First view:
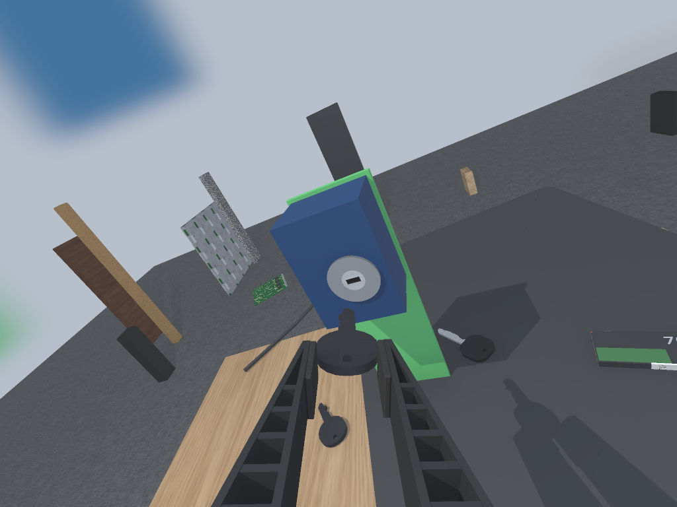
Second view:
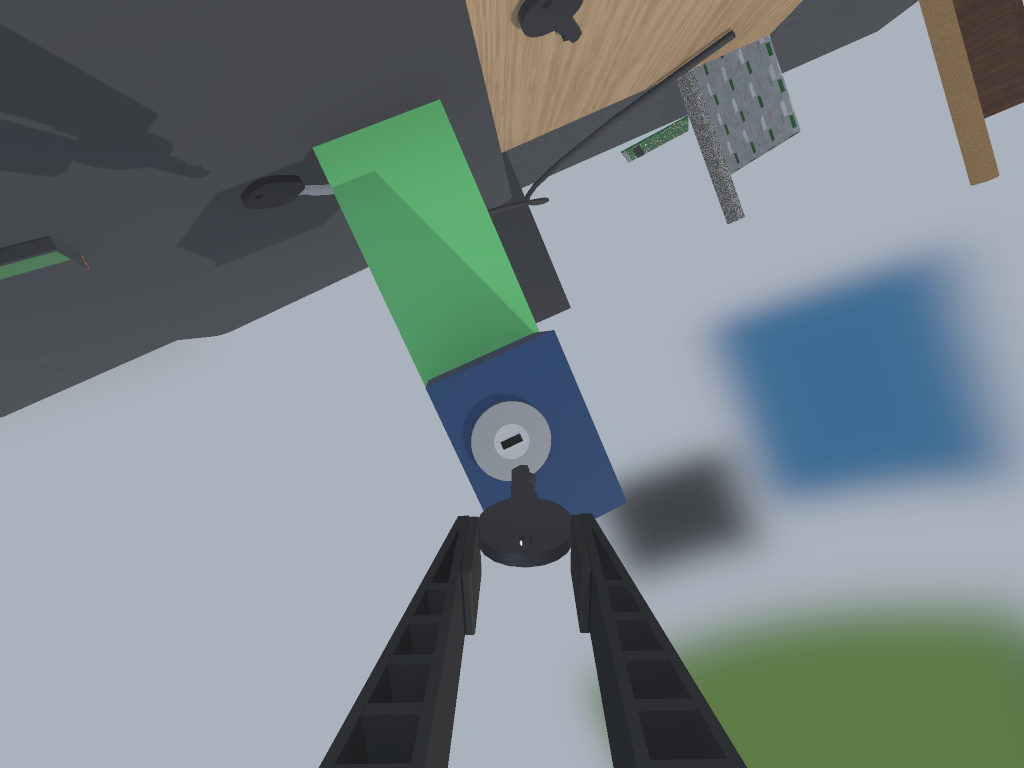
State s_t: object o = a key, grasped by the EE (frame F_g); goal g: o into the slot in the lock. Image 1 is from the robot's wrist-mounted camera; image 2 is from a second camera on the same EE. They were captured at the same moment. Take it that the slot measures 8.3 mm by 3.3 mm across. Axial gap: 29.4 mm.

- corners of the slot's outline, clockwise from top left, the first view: (345, 279), (358, 276), (361, 280), (347, 284)
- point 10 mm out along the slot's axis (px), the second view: (515, 447)
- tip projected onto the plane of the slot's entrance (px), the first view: (354, 276)
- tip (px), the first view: (346, 310)
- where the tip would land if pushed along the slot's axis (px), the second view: (510, 449)
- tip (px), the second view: (523, 468)
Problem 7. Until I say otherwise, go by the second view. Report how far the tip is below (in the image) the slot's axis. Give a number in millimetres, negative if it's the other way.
3
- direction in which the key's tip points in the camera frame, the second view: [0.00, -0.30, 0.95]
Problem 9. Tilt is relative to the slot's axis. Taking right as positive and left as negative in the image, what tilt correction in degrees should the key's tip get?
-9.0°
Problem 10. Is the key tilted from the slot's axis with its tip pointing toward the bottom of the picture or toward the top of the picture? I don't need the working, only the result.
up
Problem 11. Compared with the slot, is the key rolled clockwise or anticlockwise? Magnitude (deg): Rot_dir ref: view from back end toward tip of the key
clockwise, 21.6 degrees
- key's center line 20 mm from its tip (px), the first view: (346, 332)
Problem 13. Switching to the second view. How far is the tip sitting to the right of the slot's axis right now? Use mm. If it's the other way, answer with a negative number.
0
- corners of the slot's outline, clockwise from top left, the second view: (500, 442), (519, 433), (523, 440), (503, 450)
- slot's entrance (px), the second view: (511, 441)
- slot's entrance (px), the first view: (353, 280)
